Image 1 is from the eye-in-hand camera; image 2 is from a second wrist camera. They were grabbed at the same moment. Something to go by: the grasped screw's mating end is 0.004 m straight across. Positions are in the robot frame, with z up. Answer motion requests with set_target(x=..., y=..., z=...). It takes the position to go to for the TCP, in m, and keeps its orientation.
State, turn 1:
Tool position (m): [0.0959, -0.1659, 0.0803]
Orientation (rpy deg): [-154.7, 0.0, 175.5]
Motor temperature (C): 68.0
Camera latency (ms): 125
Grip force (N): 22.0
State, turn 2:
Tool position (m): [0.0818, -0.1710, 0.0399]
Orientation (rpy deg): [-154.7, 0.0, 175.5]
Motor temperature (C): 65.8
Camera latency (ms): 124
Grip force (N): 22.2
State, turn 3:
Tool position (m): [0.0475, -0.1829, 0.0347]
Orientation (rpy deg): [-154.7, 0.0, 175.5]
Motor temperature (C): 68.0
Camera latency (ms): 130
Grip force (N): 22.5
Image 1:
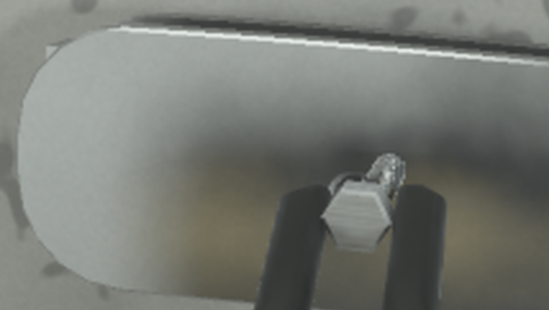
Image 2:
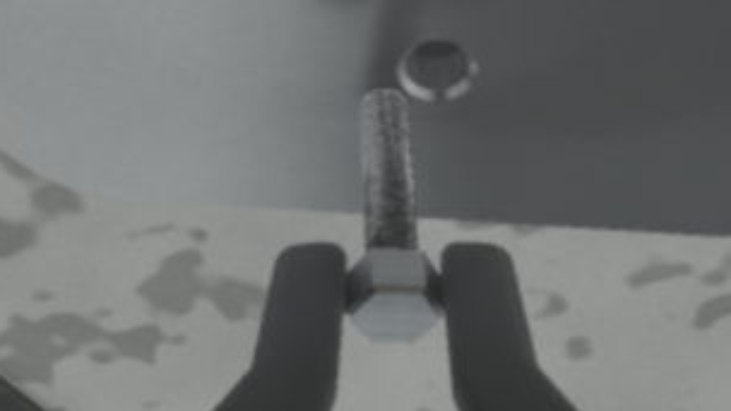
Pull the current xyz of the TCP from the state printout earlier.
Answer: [0.0475, -0.1829, 0.0347]
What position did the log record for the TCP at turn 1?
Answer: [0.0959, -0.1659, 0.0803]
